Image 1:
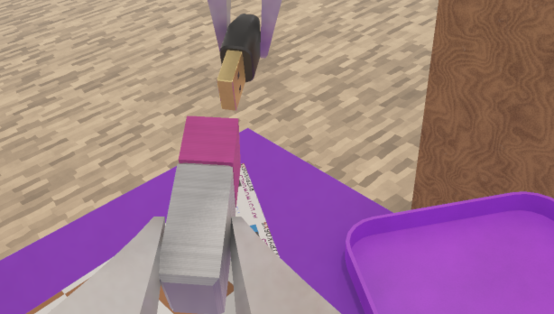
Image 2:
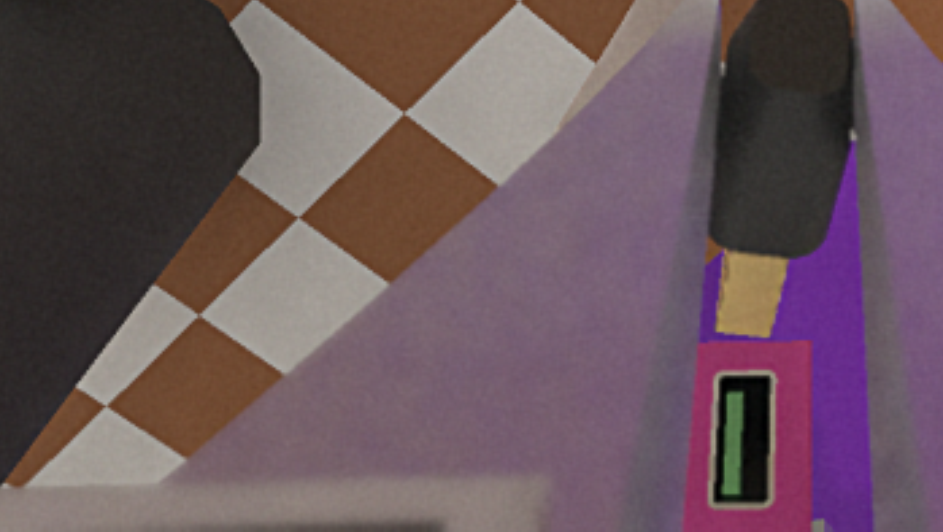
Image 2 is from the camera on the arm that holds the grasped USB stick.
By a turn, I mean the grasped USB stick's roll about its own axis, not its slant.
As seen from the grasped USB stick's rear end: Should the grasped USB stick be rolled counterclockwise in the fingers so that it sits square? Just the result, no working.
Yes
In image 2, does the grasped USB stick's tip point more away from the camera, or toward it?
Away
